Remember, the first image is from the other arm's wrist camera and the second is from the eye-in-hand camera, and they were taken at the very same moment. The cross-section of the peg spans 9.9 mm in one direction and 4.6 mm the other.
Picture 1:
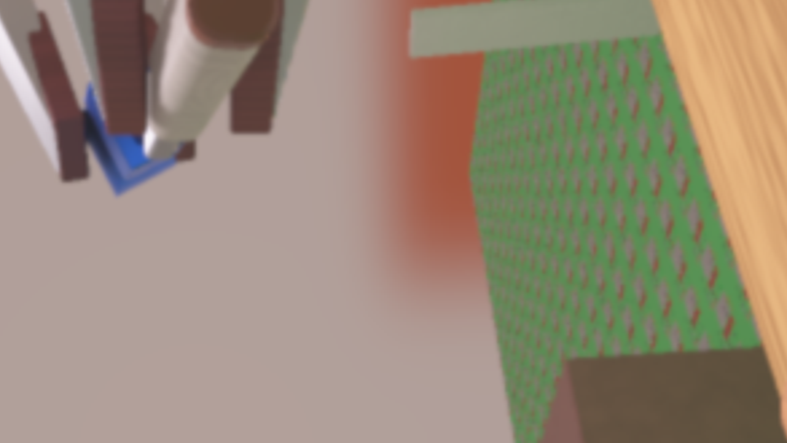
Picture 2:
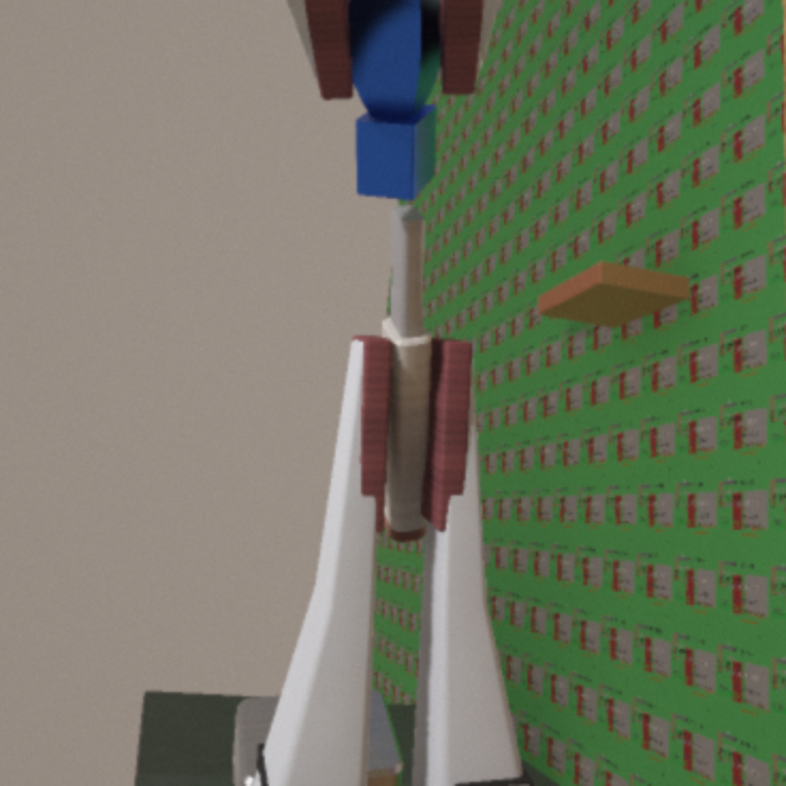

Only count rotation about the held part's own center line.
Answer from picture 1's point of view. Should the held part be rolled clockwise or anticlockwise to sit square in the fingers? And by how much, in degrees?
16.9° clockwise
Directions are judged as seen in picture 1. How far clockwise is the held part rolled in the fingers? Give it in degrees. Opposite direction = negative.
-16.9
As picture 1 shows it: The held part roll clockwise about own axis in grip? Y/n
no
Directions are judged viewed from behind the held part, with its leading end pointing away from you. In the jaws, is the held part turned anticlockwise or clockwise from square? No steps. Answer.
clockwise
